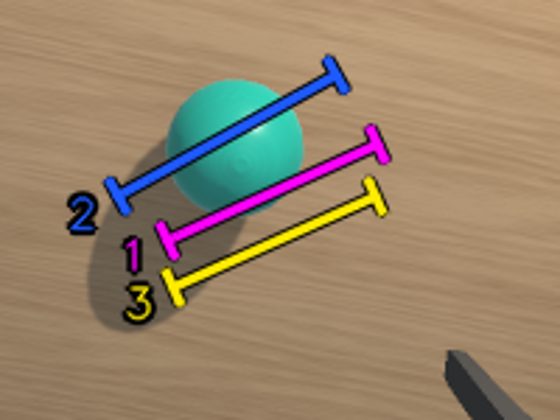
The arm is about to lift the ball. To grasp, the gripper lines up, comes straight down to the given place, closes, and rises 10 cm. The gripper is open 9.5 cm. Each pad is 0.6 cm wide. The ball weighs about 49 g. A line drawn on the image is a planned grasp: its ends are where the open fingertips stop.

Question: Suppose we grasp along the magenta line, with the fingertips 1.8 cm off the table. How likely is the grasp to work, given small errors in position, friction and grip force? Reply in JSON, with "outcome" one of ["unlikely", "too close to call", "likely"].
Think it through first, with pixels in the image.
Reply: Open fingertips: [167, 240] and [377, 144]
Way in: clear.
The fingers overlap it by 2.2 cm from their tips.
They only catch its edge, so the first finger pushes it aside.
Answer: {"outcome": "unlikely"}
